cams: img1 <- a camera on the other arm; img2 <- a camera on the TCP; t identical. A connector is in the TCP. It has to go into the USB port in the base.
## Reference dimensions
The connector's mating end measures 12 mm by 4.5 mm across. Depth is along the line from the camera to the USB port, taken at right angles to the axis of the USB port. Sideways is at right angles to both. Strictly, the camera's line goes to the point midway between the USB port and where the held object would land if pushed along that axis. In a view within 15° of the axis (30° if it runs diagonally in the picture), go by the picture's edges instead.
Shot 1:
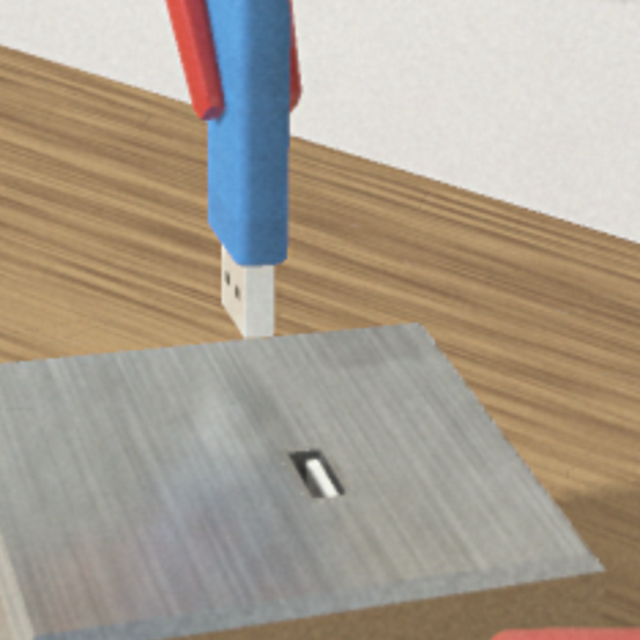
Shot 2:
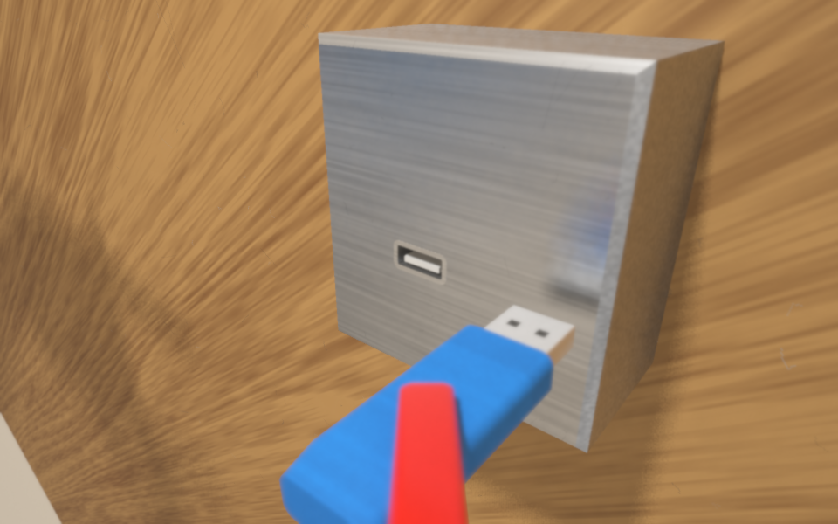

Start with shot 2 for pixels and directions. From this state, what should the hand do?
Shift the connector 23.5 mm up in the image and 23.5 mm away from the camera. Then push it straight in.
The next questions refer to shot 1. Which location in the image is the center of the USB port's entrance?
(316, 473)
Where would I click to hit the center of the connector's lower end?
(247, 319)
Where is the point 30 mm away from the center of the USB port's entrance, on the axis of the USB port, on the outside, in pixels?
(321, 270)
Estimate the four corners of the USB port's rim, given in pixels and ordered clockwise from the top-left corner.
(287, 453), (320, 449), (347, 494), (313, 498)
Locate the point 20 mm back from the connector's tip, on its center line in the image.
(247, 190)
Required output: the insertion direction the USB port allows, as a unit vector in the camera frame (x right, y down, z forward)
[-0.10, 0.80, 0.59]
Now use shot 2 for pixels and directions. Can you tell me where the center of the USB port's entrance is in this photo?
(419, 262)
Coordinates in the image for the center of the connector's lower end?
(542, 325)
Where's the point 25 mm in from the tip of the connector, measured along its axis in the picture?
(461, 398)
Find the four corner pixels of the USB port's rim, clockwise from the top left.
(397, 244), (442, 259), (441, 280), (397, 264)
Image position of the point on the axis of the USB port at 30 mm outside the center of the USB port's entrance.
(315, 319)
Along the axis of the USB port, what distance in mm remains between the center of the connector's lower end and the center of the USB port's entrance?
6.8 mm
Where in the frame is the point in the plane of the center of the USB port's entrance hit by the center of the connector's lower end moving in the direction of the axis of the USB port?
(560, 309)
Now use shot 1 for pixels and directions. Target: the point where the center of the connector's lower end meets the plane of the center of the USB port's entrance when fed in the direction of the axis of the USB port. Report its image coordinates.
(247, 361)
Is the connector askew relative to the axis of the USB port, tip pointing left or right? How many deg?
0°
